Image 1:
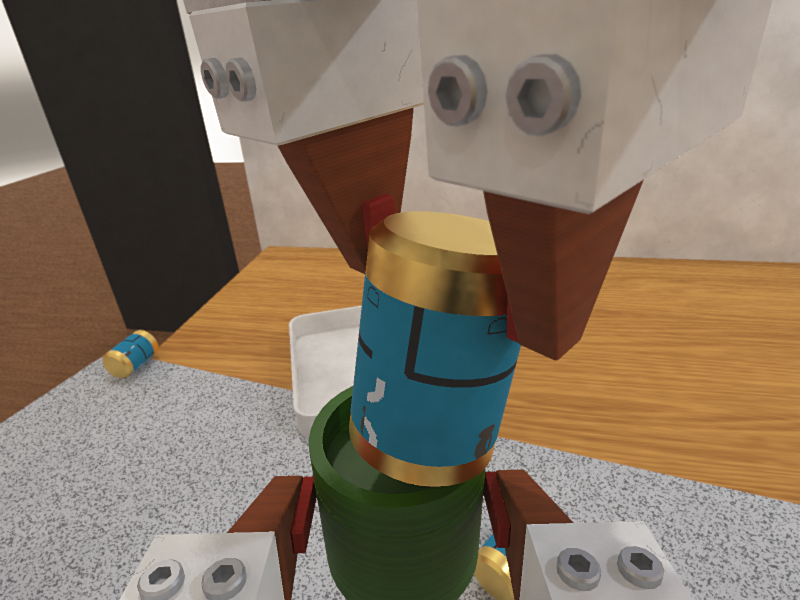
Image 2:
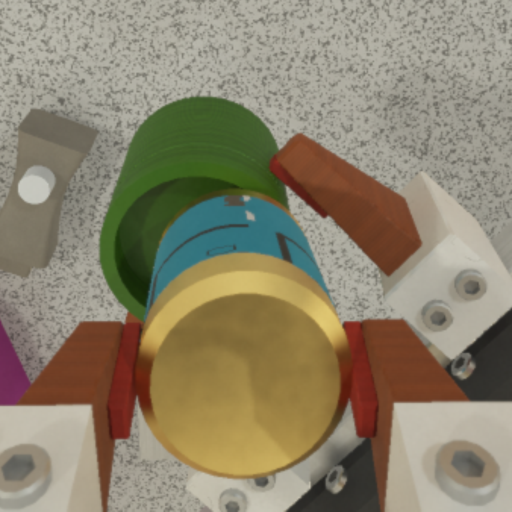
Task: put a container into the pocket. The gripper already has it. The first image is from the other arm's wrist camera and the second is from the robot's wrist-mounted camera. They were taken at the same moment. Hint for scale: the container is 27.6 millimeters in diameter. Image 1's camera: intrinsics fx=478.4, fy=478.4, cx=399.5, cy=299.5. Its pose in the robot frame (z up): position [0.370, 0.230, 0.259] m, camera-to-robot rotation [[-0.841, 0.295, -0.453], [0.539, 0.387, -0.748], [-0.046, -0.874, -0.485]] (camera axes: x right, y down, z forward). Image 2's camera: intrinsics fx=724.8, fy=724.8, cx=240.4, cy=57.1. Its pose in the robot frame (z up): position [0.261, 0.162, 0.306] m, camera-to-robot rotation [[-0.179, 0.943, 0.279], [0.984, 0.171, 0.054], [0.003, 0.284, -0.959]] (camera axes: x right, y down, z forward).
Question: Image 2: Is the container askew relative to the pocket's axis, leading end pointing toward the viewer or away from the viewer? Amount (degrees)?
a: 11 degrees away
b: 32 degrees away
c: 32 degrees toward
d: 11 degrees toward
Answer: a

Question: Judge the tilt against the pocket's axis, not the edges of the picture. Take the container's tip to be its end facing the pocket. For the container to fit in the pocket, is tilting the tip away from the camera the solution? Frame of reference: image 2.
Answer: No

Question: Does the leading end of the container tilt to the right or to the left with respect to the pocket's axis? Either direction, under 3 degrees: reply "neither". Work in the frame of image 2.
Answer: neither

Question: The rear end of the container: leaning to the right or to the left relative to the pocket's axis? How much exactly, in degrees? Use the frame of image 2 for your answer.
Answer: right, 1 degree

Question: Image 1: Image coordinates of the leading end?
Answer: (419, 440)

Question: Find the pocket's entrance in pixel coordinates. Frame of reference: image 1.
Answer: (397, 430)

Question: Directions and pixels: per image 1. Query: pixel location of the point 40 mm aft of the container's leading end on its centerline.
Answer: (455, 240)

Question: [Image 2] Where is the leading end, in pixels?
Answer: (233, 260)

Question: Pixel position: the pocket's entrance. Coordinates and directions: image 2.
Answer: (197, 252)

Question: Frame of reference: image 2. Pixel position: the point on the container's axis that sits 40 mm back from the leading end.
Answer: (245, 378)

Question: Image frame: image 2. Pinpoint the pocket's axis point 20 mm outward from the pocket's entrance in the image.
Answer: (192, 320)

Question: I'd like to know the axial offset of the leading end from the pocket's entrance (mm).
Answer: 2.3 mm

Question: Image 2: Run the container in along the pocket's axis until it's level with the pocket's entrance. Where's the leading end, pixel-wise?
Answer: (233, 253)

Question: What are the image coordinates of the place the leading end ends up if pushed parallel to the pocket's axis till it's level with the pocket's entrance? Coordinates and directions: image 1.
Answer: (419, 448)

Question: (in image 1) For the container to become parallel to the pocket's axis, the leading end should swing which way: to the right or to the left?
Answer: right
